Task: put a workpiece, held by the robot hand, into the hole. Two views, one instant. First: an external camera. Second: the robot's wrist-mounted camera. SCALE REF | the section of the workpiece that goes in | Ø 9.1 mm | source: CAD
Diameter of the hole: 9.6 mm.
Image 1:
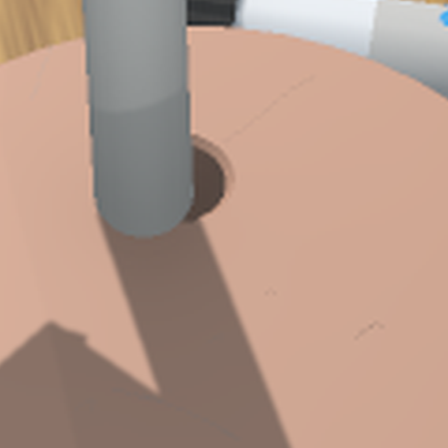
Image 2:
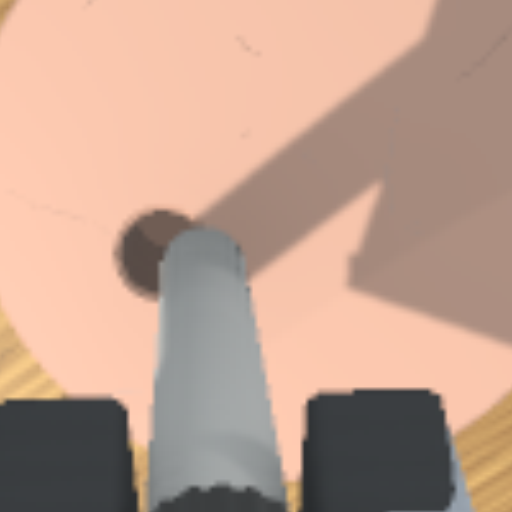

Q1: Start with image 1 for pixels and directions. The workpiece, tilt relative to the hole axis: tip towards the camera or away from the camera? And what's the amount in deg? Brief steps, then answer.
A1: Tip at (144, 202)
20 mm back along its center line: (136, 56)
If it were straight, that would be at (153, 58)
The difference has a component of 1.8 px away from the camera
At about 8.46 px/mm, that's 1.8 / 8.46 = 0.2 mm
Its rear end leans asin(0.2 / 20) = 1° that way, so its tip points towards the camera
Answer: 1 deg towards
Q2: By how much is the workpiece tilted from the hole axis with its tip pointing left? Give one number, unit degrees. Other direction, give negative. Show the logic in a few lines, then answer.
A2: Tip at (144, 202)
20 mm back along its center line: (136, 56)
If it were straight, that would be at (153, 58)
The difference has a component of 16.6 px left
At about 11.28 px/mm, that's 16.6 / 11.28 = 1.5 mm
Its rear end leans asin(1.5 / 20) = 4° that way, so its tip points right
Answer: -4
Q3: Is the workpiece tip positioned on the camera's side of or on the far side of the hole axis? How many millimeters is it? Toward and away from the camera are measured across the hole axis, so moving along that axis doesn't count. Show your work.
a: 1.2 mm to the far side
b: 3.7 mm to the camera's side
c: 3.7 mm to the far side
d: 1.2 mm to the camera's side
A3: Tip at (144, 202), hole at (174, 176)
Gap along the axis ≈ 0.5 mm
Pushed straight in, it lands at (144, 206)
Its miss has a component of 31.0 px towards the camera
Scale that way ≈ 8.37 px/mm
Offset = 31.0 / 8.37 = 3.7 mm
Answer: b
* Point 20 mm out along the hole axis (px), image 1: (184, 32)
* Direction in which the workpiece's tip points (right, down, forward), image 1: [0.01, 0.68, 0.73]
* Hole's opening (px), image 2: (163, 253)
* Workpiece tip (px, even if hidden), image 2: (203, 265)
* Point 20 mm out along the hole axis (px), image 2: (156, 287)
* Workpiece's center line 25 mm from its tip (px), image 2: (207, 331)
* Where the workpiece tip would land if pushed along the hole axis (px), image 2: (203, 264)
